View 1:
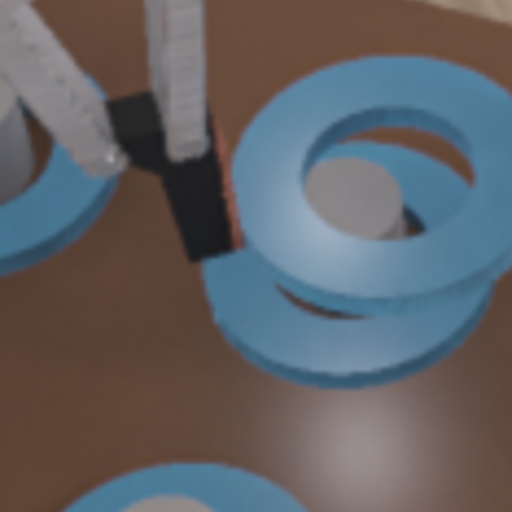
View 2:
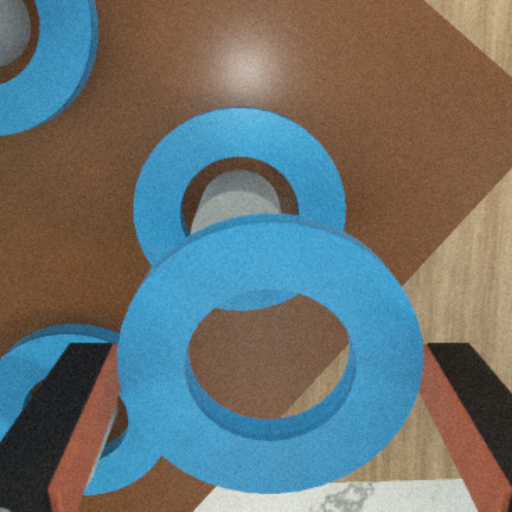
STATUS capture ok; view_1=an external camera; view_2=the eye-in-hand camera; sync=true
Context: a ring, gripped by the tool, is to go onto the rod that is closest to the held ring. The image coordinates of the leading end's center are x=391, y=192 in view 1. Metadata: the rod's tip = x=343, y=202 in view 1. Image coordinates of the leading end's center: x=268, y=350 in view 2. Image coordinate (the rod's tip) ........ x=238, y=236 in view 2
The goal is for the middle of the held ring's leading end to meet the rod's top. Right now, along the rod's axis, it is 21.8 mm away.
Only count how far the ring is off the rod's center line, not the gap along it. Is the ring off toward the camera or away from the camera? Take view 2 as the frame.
away from the camera
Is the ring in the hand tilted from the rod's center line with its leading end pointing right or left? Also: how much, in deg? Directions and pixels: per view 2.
0 degrees
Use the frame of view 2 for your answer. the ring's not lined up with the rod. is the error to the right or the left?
to the right
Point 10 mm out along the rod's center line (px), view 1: x=339, y=172
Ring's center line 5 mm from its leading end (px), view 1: x=389, y=176
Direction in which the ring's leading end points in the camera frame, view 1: [-0.05, 0.63, 0.77]
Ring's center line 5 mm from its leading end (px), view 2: x=270, y=364
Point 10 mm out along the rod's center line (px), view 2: x=237, y=252
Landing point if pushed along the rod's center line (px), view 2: x=265, y=300
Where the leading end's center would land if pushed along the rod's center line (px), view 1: x=398, y=258
